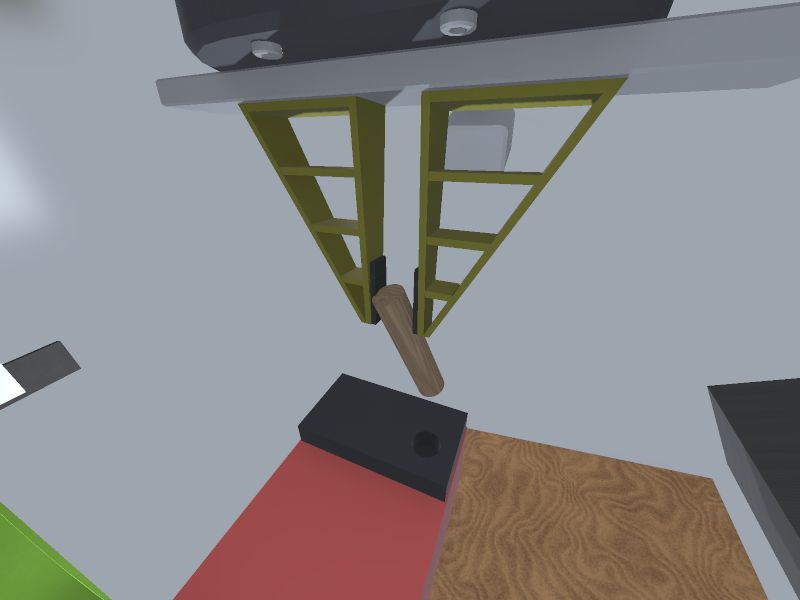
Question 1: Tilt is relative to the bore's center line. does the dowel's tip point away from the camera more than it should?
yes

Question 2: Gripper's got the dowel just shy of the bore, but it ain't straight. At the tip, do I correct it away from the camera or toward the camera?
Toward

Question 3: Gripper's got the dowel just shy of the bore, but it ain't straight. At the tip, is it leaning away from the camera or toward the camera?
Away

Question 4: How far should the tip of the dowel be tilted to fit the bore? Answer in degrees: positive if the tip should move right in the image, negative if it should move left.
-18.2°

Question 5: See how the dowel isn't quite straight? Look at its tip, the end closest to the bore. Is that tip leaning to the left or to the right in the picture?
Right

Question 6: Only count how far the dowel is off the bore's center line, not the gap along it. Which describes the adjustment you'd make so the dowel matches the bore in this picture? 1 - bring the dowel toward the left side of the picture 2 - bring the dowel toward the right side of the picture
1

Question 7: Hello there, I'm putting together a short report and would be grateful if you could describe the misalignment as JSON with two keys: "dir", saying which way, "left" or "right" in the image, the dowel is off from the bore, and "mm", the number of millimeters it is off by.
{"dir": "right", "mm": 0.6}

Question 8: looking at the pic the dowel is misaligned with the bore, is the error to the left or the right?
to the right
